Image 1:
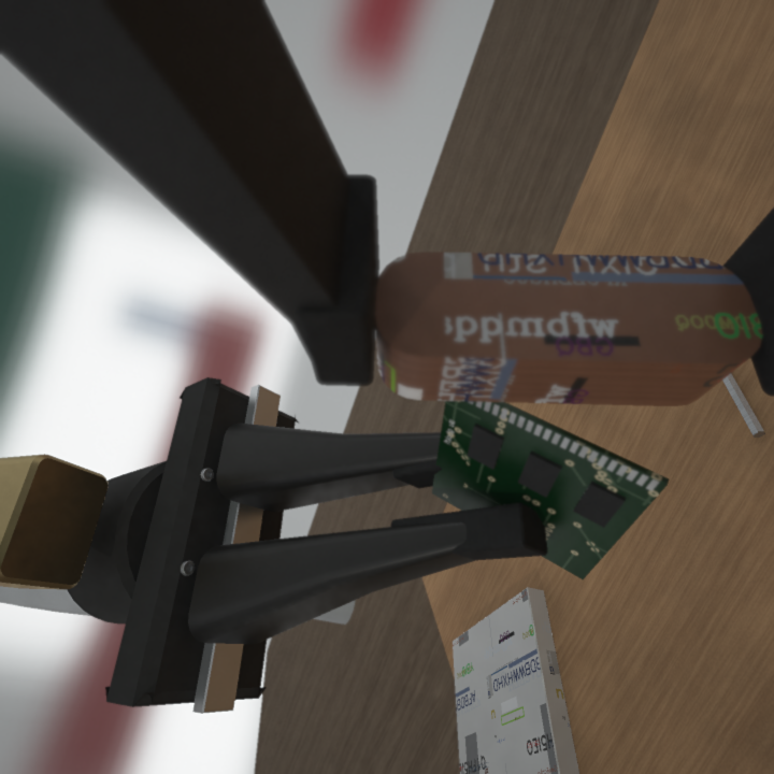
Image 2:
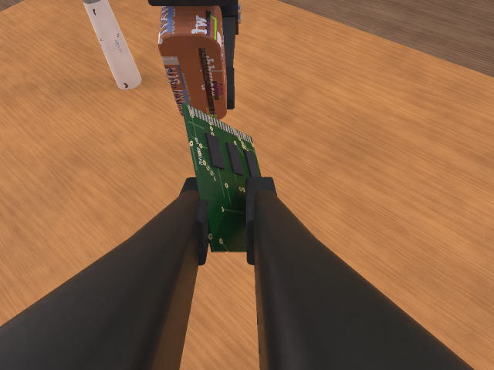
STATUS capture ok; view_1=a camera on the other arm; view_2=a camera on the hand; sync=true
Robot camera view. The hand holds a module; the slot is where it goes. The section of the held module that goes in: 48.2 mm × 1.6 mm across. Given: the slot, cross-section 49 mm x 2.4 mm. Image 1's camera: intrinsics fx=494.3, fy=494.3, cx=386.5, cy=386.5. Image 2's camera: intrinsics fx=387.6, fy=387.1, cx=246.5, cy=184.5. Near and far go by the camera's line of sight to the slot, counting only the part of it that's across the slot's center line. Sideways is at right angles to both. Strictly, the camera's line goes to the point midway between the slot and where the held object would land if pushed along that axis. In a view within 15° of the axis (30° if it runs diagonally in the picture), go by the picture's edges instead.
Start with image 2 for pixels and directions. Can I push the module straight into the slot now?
No. Tilt the module's rear end 12 deg to the left, pivoting on its leading end. Roll it 31 deg clockwise, as seen from its rear end. Move the module 5.4 mm to the left and 4.1 mm nearer to the camera. Then push it straight in.
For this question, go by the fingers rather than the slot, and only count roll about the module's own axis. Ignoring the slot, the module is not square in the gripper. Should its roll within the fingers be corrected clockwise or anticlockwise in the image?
Clockwise
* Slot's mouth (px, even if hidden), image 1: [543, 372]
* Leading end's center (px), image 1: [550, 425]
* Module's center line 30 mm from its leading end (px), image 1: [520, 493]
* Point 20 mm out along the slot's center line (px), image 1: [519, 415]
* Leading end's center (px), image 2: [220, 122]
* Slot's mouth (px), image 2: [207, 87]
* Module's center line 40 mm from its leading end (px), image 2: [242, 215]
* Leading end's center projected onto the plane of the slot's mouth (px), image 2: [220, 92]
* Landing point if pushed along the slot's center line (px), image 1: [571, 397]
